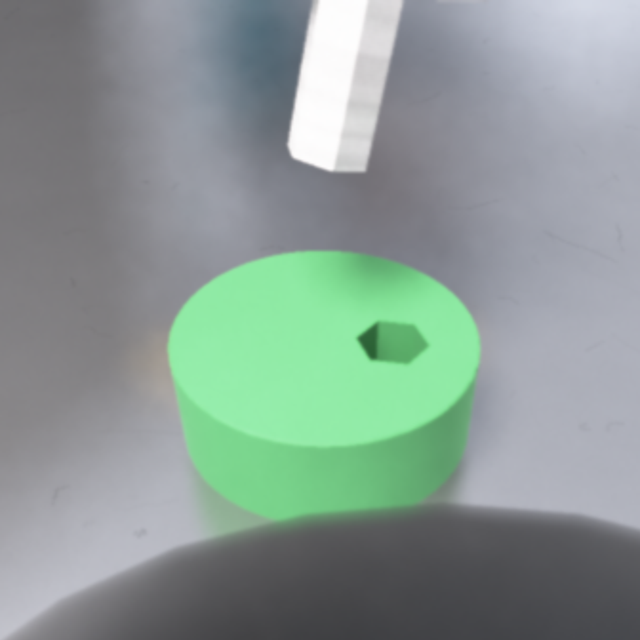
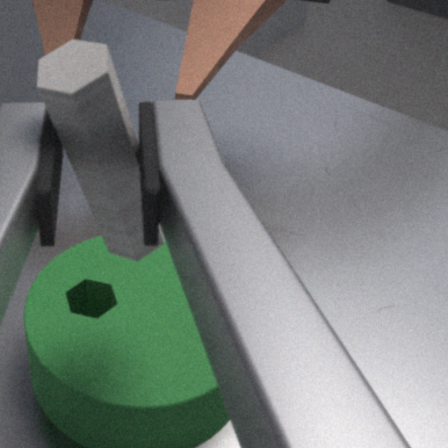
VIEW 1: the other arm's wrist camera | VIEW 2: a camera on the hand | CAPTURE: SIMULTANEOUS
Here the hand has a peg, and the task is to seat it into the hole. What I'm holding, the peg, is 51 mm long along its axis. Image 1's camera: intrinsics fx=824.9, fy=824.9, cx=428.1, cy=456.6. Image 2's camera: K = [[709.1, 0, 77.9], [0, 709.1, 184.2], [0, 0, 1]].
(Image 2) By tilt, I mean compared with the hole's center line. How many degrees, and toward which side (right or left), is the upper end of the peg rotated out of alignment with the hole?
14° to the left

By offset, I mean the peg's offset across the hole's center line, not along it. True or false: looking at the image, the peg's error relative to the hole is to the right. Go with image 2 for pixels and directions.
True

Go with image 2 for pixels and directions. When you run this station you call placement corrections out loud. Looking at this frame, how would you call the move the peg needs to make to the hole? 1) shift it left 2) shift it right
1

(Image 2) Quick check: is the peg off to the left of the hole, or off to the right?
It's off to the right.

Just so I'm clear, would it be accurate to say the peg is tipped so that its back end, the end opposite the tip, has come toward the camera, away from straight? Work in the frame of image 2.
Yes

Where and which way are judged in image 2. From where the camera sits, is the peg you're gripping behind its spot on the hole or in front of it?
In front

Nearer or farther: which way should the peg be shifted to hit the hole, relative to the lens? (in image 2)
Farther

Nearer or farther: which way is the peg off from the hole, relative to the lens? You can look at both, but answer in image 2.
Nearer

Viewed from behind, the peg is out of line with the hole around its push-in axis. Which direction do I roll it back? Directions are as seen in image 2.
Counterclockwise
